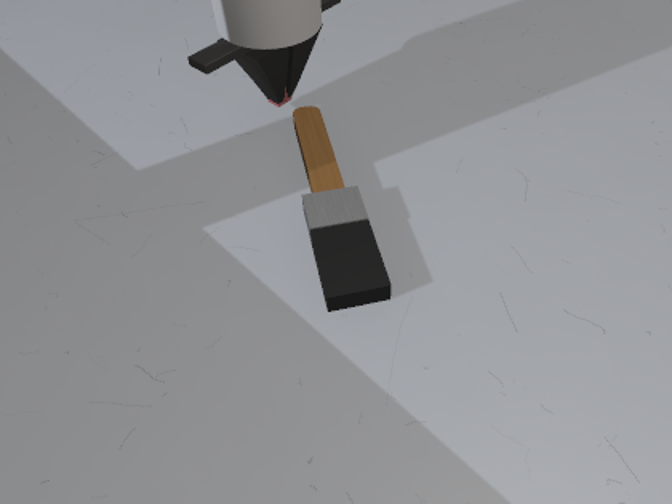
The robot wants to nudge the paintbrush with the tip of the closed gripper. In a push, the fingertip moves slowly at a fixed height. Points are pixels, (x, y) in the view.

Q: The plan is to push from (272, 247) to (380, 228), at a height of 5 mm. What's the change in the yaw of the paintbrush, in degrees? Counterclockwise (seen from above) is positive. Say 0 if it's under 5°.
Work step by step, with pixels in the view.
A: In the view, it goes mostly right.
The center of mass is at (331, 201).
The push's line passes below the center of mass.
Pushing right, below the center of mass, turns it counterclockwise.
Answer: 33
